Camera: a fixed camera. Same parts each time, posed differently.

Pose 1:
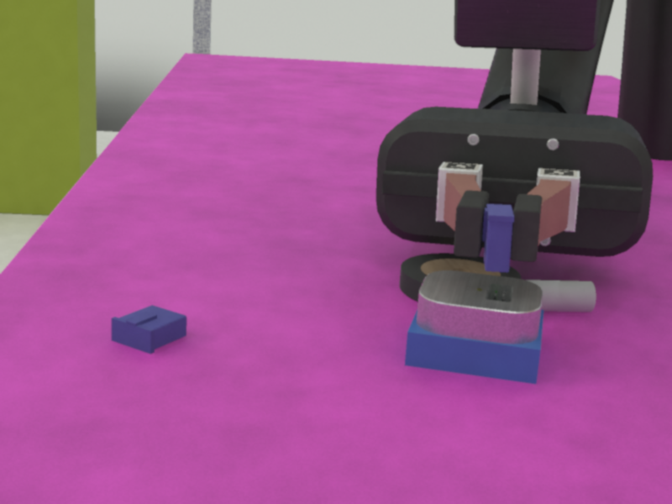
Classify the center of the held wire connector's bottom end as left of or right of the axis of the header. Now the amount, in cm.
0.24 cm left

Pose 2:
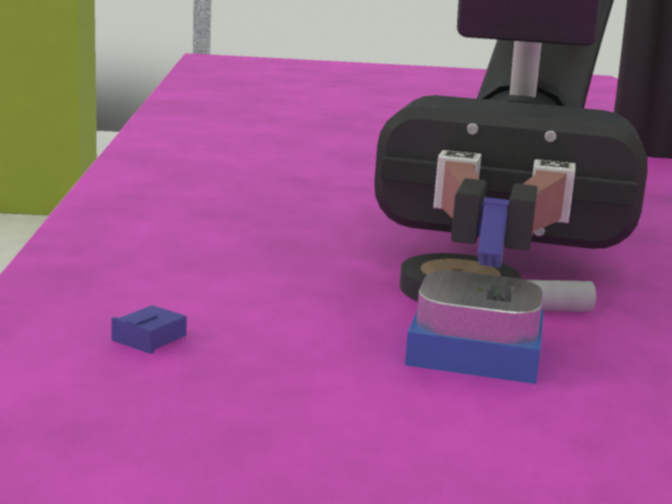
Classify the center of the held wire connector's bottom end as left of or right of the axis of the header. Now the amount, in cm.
0.49 cm left

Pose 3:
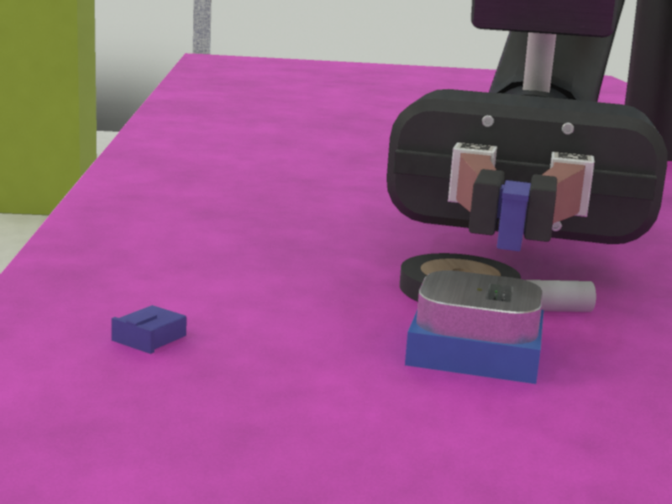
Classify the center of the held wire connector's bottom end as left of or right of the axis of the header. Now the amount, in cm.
0.17 cm right

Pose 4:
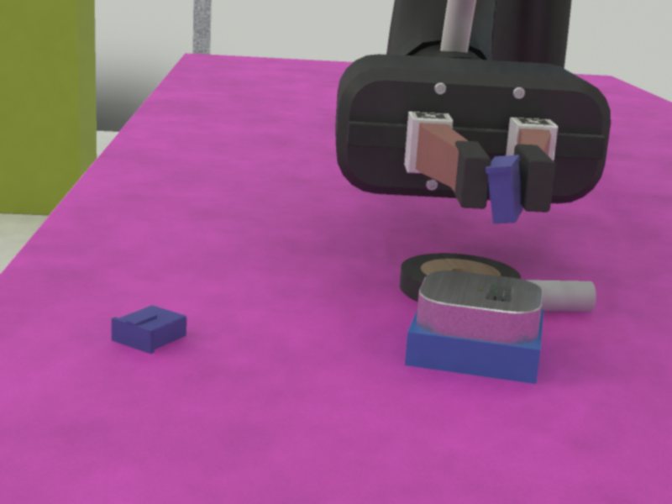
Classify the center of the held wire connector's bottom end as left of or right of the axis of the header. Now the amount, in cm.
0.00 cm

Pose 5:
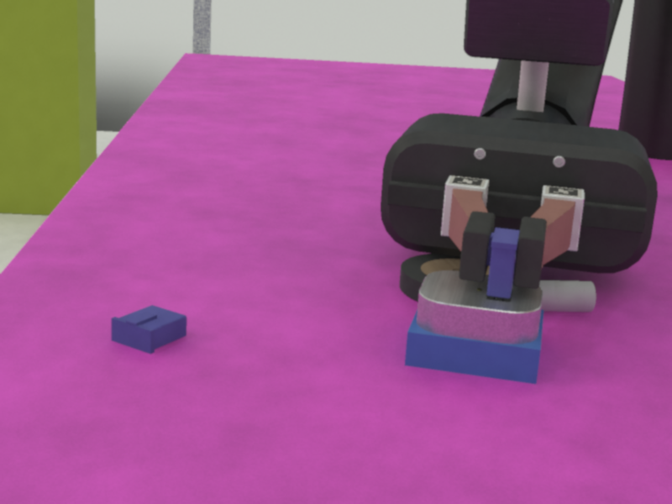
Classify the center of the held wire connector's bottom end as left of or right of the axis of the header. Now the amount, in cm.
0.00 cm

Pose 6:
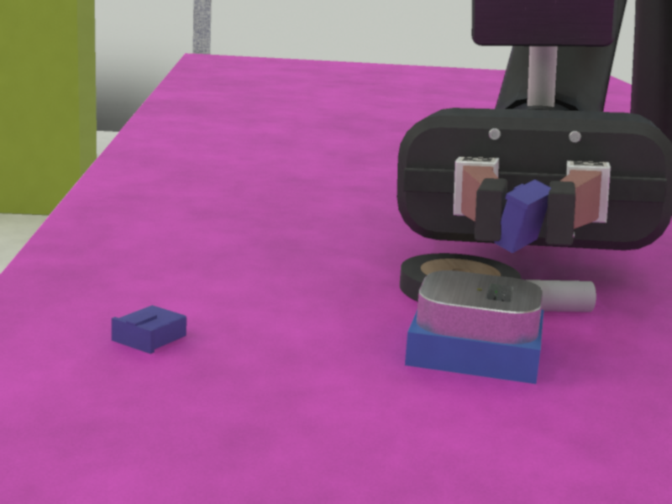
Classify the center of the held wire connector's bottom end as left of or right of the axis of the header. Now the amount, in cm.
0.37 cm right

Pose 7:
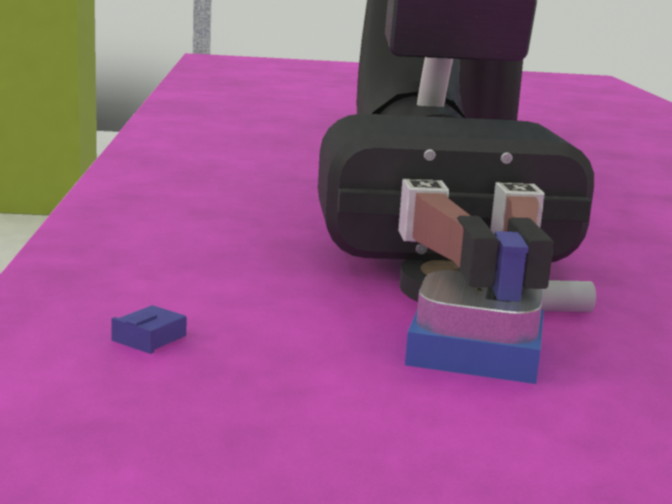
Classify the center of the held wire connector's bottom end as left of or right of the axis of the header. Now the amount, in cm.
0.20 cm right
